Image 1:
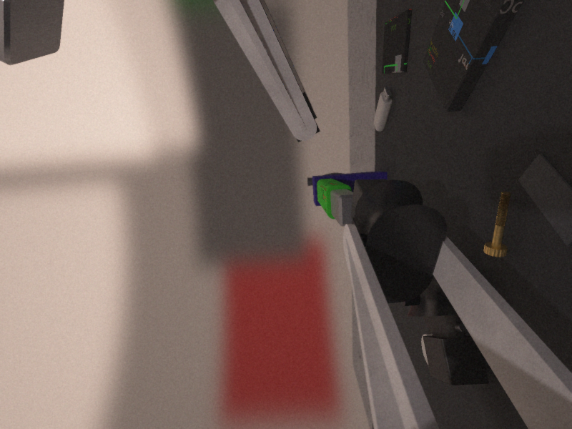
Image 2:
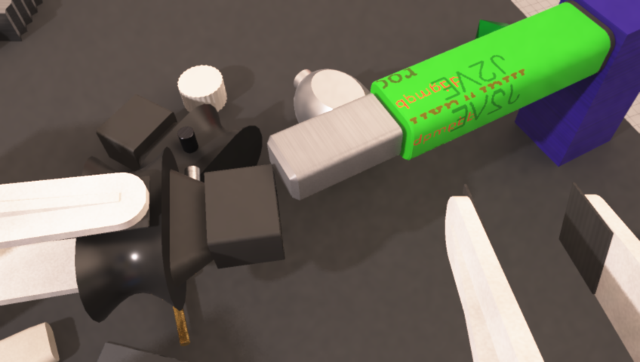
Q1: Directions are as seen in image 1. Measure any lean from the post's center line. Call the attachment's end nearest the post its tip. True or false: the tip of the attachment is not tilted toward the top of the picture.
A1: False
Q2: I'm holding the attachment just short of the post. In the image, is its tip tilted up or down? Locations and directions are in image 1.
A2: Up
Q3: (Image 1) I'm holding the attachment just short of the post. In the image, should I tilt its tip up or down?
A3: Down
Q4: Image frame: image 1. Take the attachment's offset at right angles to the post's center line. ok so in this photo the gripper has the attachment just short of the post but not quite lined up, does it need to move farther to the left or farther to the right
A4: farther to the left
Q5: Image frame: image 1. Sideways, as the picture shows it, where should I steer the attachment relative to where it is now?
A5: Further left
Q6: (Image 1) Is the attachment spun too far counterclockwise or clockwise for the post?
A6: Clockwise
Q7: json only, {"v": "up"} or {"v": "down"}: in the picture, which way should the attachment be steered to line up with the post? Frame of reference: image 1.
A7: {"v": "down"}
